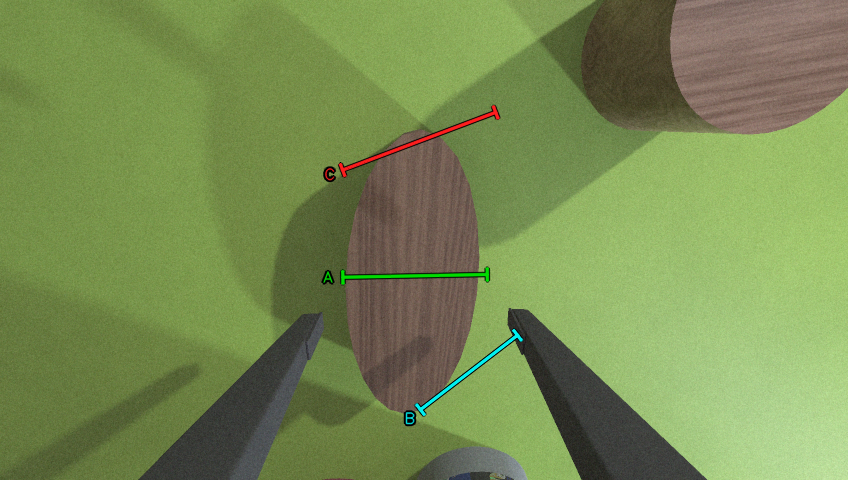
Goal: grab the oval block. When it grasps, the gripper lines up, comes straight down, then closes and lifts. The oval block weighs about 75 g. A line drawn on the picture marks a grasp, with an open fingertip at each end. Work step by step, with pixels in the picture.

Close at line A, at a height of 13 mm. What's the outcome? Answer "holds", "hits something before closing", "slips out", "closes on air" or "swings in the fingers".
Open fingertips: [342, 277] and [487, 274]
Way in: clear.
The fingers overlap it by 14 mm from their tips.
Width at the pads: 49 mm
Once gripped, the pads press on it head-on.
Weight: about 75 g
Center of mass: [411, 276], 0 mm horizontally from the middle of where it's gripped
The pads can hold that.
Answer: holds
